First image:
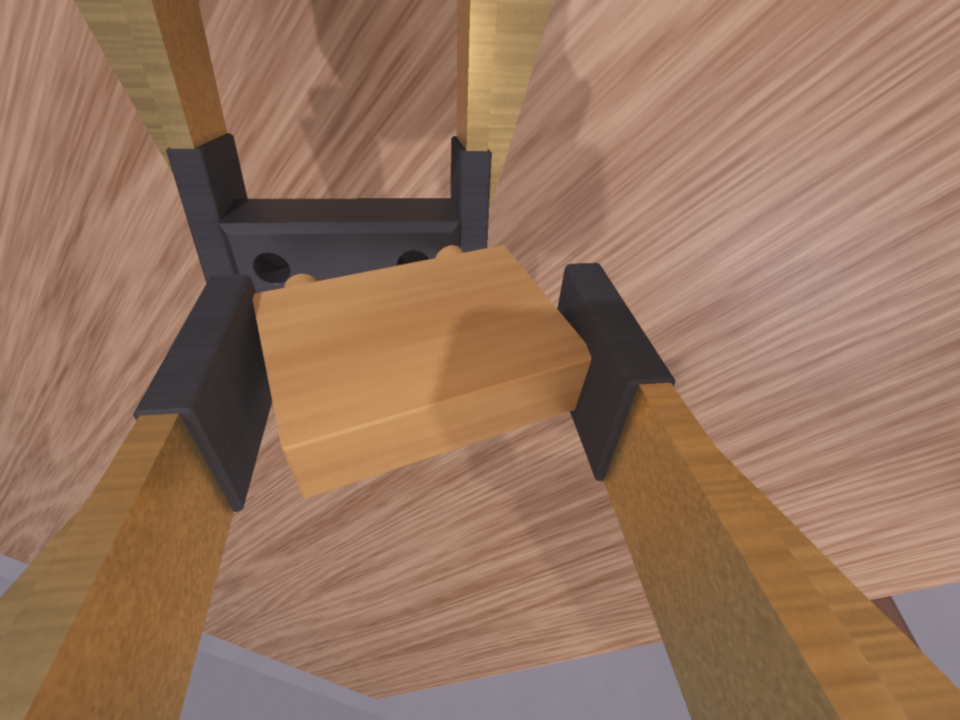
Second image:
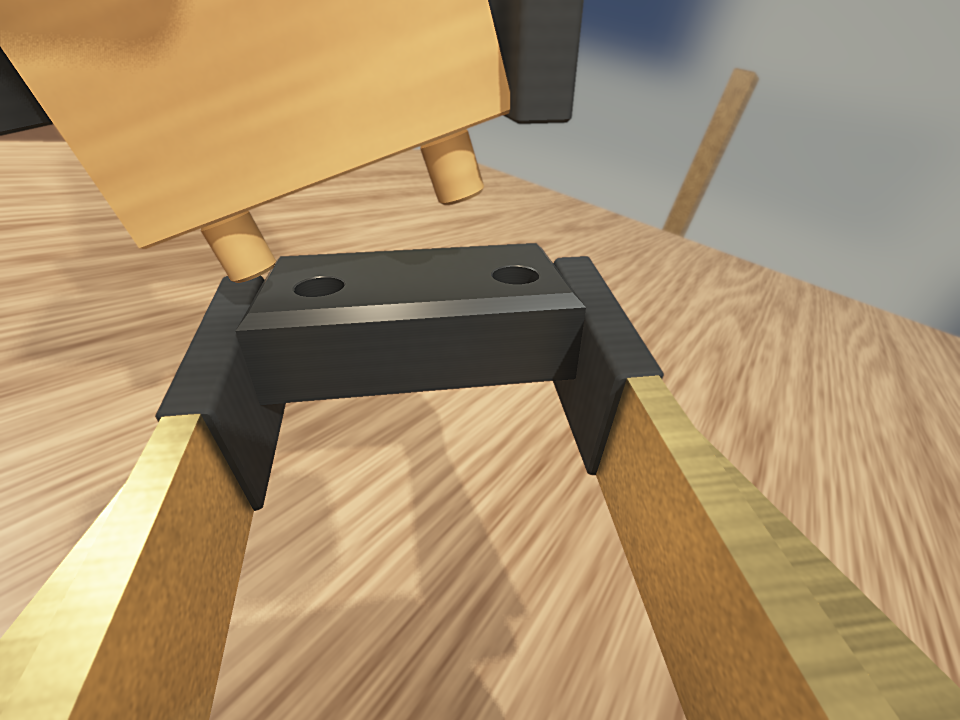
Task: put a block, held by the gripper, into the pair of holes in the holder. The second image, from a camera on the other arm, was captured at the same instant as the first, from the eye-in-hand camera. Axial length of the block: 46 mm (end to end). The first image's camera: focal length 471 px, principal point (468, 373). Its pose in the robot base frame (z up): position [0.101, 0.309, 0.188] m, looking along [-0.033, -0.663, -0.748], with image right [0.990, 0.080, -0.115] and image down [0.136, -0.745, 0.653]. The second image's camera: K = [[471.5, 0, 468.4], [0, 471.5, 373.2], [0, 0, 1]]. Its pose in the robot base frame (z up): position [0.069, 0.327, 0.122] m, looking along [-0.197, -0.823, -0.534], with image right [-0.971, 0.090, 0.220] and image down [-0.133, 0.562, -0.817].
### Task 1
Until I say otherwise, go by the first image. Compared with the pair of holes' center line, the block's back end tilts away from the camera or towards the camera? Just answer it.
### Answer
away
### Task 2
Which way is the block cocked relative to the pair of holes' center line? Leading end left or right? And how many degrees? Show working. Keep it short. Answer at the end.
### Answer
Leading end at (378, 271)
30 mm back along its center line: (423, 362)
If it were straight, that would be at (374, 357)
The difference has a component of 50.5 px right
At about 5.55 px/mm, that's 50.5 / 5.55 = 9.1 mm
Its back end leans asin(9.1 / 30) = 18° that way, so its leading end points left
So: 18° left
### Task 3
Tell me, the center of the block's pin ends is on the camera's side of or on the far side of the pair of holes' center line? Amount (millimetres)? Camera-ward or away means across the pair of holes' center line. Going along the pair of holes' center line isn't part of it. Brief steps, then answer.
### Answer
The first image: leading end at (378, 271), pair of holes at (343, 267)
The second image: leading end at (358, 236), pair of holes at (419, 280)
Let g be the gap along the axis, d the offset away from the first image's camera, and s the offset to the right in the first image
s ≈ 7.9 mm
In the first image it looks -0.7 mm out along the axis: 0.5 g + 0.86 d - 0.06 s = -0.7
In the second image it looks 7.0 mm out along the axis: 0.92 g + 0.39 d + 0.07 s = 7.0
Solving: g = 9.4 mm, d = -5.8 mm
So: 5.8 mm to the camera's side
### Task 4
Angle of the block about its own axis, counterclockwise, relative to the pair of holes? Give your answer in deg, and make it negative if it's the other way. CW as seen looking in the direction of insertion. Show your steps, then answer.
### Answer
Across its leading end, its midline runs from (284, 290) to (462, 255)
Matched to the pair of holes, that would run from (284, 289) to (462, 256)
So it's rolled about 1° counterclockwise
So: 1
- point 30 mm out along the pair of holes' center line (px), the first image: (331, 344)
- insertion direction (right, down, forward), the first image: [-0.12, -0.67, 0.74]
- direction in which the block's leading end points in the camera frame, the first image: [-0.39, -0.69, 0.60]
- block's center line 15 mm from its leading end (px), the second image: (311, 130)
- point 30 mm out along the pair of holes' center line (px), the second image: (404, 73)
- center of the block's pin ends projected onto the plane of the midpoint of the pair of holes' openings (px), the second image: (366, 293)
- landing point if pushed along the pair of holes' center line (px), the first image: (379, 251)
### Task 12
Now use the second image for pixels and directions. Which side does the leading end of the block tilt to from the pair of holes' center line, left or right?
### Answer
right
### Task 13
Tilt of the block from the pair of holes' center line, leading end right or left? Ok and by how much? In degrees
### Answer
17° right
